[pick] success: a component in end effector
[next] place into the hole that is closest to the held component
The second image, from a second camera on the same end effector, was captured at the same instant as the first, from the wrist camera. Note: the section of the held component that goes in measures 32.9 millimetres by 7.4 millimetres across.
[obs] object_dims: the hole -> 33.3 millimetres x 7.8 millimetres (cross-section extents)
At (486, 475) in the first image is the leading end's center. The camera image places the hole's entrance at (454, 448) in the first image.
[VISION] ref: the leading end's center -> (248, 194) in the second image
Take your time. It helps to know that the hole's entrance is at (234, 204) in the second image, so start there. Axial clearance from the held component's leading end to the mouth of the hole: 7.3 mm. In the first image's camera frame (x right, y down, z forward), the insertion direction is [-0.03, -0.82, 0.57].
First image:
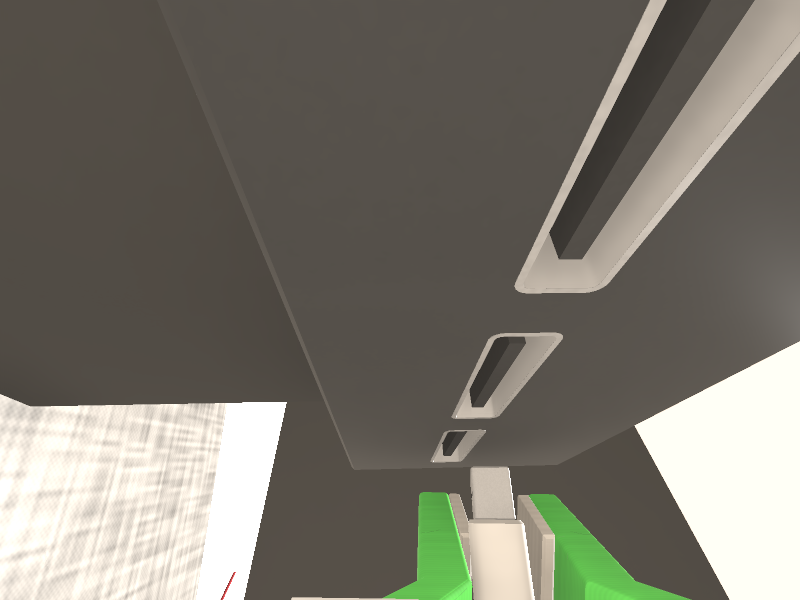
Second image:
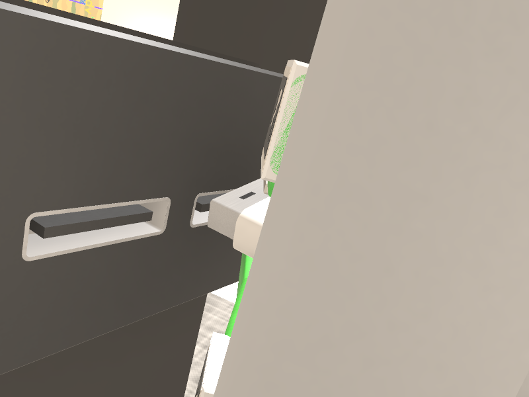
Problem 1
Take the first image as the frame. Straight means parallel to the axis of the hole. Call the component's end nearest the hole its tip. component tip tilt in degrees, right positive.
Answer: 2.8
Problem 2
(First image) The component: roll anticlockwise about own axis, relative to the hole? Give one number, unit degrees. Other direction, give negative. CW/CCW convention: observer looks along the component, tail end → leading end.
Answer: 10.8
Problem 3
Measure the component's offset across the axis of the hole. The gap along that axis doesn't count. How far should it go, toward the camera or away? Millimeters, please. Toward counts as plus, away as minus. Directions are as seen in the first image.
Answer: -3.8 mm
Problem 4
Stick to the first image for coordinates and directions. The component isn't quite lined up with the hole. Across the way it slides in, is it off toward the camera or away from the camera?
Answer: toward
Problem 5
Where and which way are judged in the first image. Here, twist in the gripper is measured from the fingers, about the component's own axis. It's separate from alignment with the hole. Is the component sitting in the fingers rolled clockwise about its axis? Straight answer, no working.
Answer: no
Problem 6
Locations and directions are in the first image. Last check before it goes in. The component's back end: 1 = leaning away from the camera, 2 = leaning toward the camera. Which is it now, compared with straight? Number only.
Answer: 1
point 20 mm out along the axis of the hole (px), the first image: (464, 541)
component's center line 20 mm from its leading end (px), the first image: (497, 582)
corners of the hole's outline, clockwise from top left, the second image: (197, 196), (269, 187), (263, 210), (191, 225)
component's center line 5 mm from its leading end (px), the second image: (263, 201)
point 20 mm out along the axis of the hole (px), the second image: (292, 230)
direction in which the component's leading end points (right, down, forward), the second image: [-0.82, -0.36, 0.46]
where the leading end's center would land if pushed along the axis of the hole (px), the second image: (227, 185)
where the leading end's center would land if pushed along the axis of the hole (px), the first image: (481, 443)
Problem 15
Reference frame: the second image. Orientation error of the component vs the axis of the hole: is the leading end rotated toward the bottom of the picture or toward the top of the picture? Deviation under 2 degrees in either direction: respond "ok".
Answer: ok
